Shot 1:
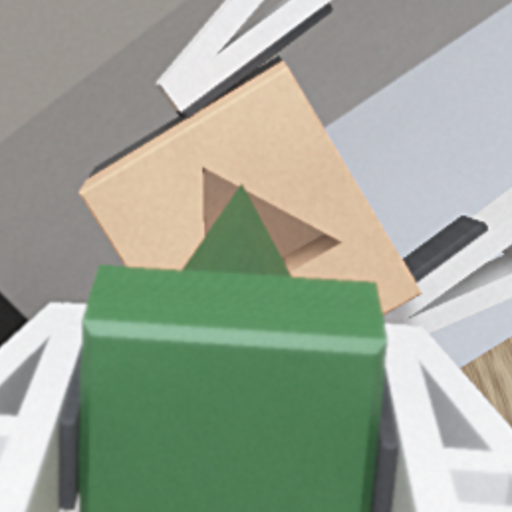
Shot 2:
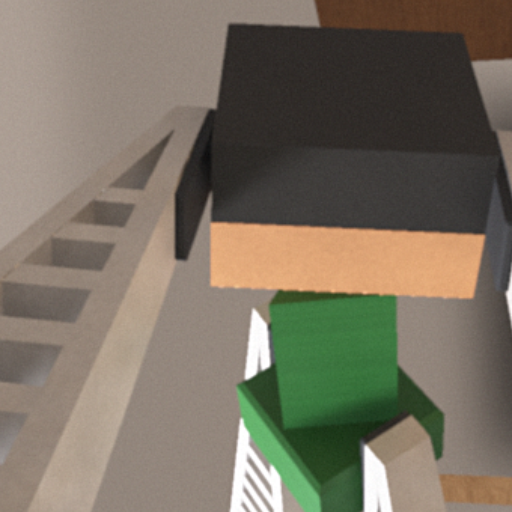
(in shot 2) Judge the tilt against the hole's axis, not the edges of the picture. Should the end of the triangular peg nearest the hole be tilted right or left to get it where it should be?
right
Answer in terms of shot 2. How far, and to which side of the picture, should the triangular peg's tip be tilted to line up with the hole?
6° to the right
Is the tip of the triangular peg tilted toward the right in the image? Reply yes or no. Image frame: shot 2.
no
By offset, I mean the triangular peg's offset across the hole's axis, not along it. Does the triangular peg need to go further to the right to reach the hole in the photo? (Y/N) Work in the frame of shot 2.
Y
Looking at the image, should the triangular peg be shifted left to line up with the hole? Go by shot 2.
No
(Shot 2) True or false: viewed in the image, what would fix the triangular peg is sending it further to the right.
True
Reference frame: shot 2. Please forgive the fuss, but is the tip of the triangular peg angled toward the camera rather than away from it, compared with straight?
Yes
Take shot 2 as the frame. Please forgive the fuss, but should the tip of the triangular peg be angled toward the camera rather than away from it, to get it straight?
No
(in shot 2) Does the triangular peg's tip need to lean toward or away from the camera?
It needs to lean away from the camera.
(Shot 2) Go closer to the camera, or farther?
Closer.
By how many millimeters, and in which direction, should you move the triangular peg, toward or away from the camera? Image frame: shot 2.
2.0 mm toward the camera
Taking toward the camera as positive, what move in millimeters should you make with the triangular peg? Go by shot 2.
2.0 mm
